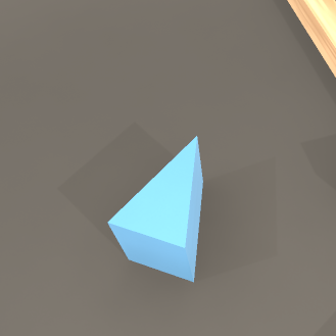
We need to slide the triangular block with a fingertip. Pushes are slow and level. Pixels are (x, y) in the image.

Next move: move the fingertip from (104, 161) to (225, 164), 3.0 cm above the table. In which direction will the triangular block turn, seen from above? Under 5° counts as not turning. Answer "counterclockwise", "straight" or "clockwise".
clockwise

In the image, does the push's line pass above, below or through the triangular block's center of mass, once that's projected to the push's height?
Above it

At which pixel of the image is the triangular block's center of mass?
(170, 220)

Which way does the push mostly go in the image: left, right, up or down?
right
